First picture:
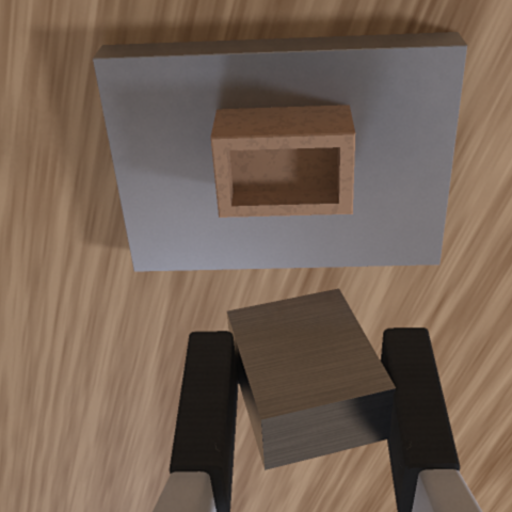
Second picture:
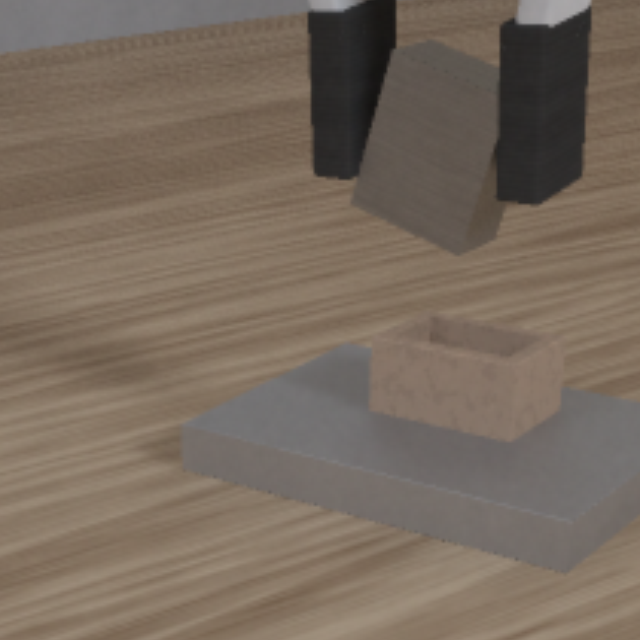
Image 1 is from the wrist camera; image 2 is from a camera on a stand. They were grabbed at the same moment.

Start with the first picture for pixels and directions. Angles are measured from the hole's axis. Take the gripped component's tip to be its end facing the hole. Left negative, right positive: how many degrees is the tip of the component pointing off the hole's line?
-15.7°

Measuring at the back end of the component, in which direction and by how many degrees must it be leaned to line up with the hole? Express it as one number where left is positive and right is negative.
+15.7°

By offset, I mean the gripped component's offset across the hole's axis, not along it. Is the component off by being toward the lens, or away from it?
Away from the lens, 21.6 mm.

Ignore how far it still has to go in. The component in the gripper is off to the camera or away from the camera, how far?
Away from the camera, 21.6 mm.
